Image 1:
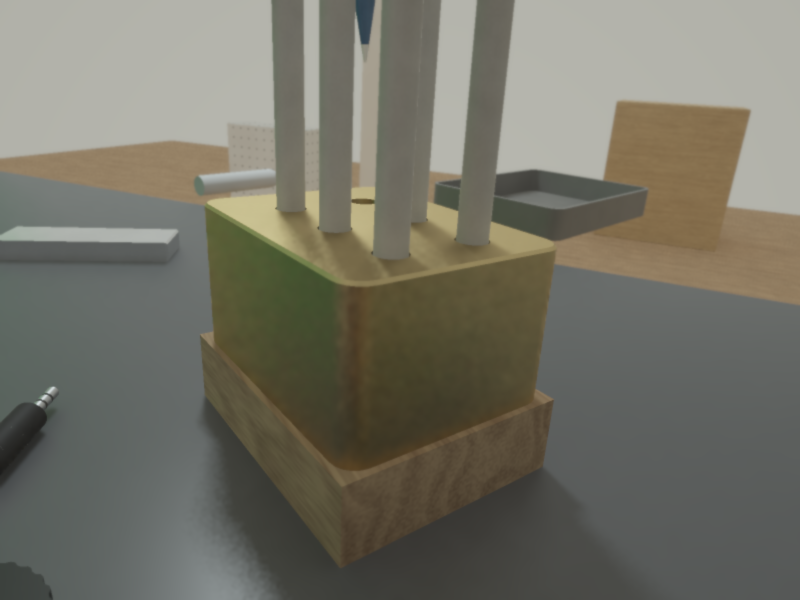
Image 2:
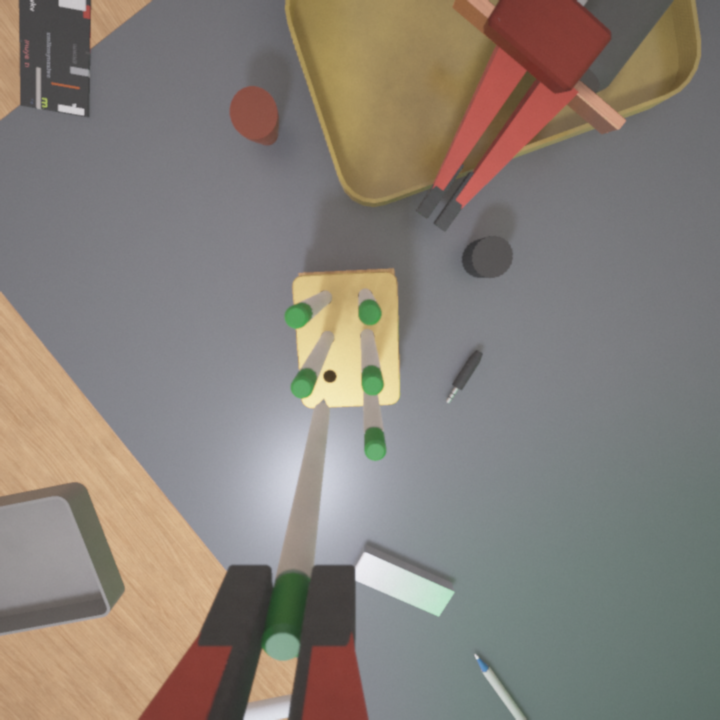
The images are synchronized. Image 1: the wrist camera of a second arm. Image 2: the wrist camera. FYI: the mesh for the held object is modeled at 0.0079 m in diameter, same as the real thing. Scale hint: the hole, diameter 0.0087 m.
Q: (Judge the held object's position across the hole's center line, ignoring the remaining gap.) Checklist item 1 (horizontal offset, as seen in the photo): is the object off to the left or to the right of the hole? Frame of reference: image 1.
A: Left
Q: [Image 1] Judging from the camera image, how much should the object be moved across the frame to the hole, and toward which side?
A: 1 mm toward the right
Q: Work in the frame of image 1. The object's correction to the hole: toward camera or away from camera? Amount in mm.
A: Toward camera, 2 mm.
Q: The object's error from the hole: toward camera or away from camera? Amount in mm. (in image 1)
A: Away from camera, 2 mm.
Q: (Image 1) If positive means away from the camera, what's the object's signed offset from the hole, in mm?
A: +2 mm
